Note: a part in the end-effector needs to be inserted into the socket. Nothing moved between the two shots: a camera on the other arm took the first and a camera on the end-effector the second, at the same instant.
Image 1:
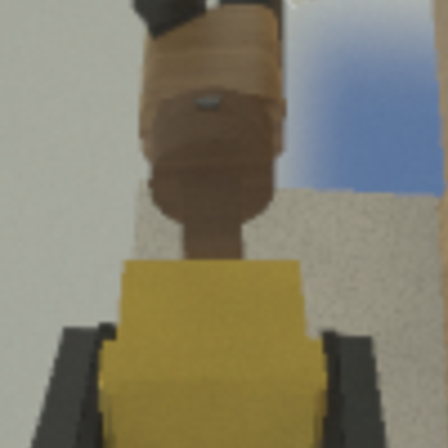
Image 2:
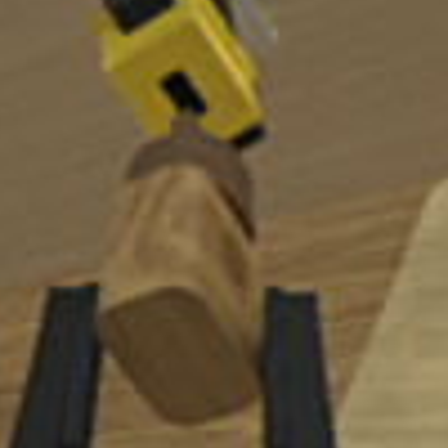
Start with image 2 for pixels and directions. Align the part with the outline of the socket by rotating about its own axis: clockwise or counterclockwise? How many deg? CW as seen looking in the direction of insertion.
counterclockwise, 4 degrees
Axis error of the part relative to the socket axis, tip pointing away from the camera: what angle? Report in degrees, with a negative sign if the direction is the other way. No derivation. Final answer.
-3
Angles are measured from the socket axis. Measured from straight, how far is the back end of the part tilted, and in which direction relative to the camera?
3°, away from the camera
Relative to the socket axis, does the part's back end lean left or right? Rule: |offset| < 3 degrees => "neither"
left
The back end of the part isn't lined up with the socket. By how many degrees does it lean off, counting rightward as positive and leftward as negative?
-9°
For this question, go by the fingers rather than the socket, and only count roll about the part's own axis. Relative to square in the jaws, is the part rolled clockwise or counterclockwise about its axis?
counterclockwise
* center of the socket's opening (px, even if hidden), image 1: [211, 312]
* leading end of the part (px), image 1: [212, 257]
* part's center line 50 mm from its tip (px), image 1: [212, 63]
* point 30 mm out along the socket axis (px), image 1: [210, 197]
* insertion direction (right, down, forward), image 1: [0.05, 0.56, -0.83]
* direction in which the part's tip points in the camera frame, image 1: [0.04, 0.69, -0.72]
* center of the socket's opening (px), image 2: [183, 96]
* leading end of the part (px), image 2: [193, 130]
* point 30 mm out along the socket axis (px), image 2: [202, 177]
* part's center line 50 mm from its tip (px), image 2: [182, 325]
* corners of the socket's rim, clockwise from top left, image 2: [156, 81], [180, 66], [211, 110], [187, 124]
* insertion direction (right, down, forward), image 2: [-0.11, -0.49, 0.87]
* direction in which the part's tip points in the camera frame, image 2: [0.03, -0.56, 0.83]
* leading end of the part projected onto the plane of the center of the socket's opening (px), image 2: [185, 96]
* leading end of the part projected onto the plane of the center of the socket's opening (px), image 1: [213, 313]
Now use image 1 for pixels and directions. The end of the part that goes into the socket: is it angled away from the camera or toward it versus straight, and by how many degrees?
Away from the camera, 9°
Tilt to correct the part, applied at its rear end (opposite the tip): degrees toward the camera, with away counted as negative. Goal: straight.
-9°
